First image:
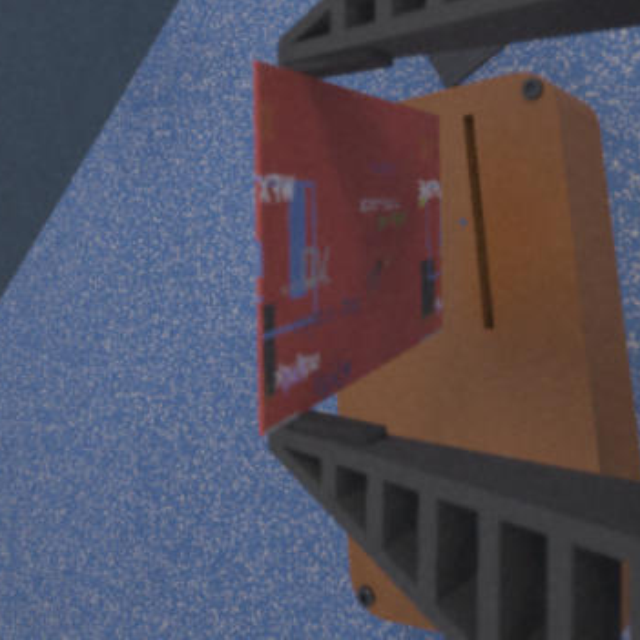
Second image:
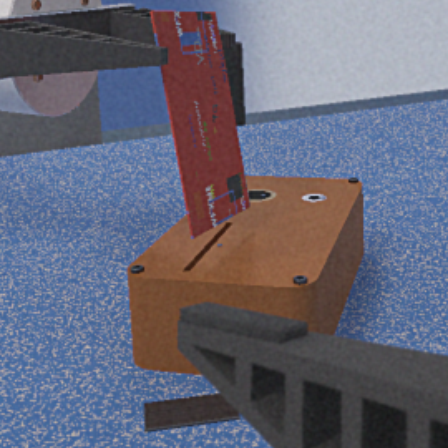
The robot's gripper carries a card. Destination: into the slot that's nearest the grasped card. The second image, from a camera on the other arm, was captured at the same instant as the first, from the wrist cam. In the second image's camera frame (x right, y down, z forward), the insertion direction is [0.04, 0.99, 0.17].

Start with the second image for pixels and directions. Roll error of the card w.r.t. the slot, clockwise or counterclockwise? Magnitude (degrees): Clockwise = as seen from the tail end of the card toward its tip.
7 deg clockwise

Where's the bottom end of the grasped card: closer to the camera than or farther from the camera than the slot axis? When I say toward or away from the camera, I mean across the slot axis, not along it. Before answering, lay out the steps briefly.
The second image: tip at (223, 221), slot at (209, 244)
The first image: tip at (439, 223), slot at (478, 220)
Let g be the gap along the axis, d the offset away from the second image's camera, and s the offset to the right in the second image
s ≈ 6.0 mm
In the second image it looks 8.9 mm out along the axis: 0.94 g + 0.34 d = 8.9
In the first image it looks 1.7 mm across the axis (down is positive): 0.86 d + 0.51 s = 1.7
Solving: g = 10.0 mm, d = -1.6 mm
Answer: Closer

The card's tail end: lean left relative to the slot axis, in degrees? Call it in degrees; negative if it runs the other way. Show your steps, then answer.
Tip at (223, 221)
50 mm back along its center line: (201, 99)
If it were straight, that would be at (217, 99)
The difference has a component of 16.0 px left
At about 2.52 px/mm, that's 16.0 / 2.52 = 6.3 mm
Its tail end leans asin(6.3 / 50) = 7° that way, so its tip points right
Answer: 7

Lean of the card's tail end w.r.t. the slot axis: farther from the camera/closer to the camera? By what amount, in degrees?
9 deg farther
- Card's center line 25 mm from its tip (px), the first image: (404, 228)
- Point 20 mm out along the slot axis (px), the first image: (442, 216)
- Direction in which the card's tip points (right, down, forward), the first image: [0.41, -0.02, 0.91]
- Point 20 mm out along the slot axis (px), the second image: (207, 197)
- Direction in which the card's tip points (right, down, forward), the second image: [0.17, 0.98, 0.03]
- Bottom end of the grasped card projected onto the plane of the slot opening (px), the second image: (224, 245)
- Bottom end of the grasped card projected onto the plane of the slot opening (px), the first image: (457, 224)

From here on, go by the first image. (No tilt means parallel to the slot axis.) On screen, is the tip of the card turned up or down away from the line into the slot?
up

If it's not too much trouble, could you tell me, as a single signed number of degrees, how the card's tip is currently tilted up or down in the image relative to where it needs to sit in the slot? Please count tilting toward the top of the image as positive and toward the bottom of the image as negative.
+4°
